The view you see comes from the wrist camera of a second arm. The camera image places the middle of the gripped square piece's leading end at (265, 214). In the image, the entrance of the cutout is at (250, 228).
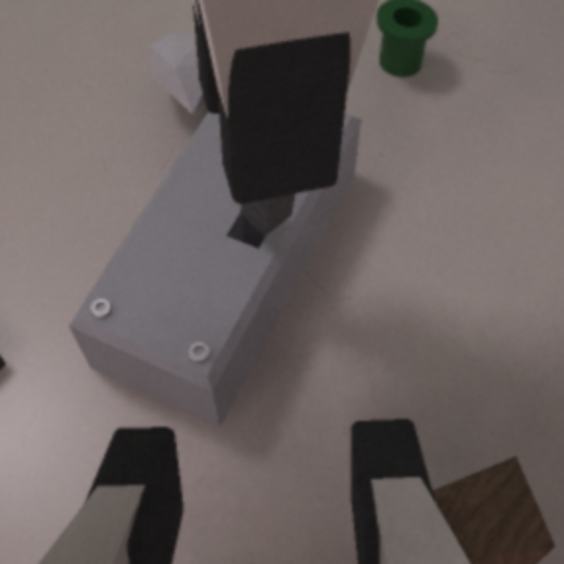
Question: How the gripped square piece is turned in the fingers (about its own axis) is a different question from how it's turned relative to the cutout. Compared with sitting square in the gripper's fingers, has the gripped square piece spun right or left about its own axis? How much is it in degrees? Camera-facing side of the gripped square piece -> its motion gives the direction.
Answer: 30 degrees right

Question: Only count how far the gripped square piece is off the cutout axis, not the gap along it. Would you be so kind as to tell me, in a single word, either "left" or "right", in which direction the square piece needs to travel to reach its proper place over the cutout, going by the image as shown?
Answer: left

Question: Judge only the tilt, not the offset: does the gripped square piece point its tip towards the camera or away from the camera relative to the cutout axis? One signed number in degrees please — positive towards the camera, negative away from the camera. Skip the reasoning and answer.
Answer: -3

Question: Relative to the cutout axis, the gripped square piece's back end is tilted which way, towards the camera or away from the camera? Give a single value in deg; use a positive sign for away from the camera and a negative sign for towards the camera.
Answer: -3

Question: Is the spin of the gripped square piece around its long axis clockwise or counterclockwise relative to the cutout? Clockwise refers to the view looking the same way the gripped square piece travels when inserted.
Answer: clockwise

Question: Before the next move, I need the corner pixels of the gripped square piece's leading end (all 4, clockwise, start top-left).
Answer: (240, 213), (266, 193), (291, 216), (265, 237)

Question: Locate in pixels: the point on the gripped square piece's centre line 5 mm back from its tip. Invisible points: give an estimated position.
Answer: (267, 202)

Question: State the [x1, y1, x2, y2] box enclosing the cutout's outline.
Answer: [225, 208, 274, 249]

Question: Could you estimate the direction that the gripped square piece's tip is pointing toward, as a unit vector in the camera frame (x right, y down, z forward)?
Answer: [-0.09, 0.40, 0.91]

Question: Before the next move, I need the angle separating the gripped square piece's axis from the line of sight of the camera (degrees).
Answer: 32

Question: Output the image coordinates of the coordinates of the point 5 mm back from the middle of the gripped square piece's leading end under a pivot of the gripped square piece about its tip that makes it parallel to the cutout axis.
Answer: (265, 201)

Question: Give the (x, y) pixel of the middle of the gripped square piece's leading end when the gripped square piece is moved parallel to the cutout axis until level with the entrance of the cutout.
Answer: (266, 230)
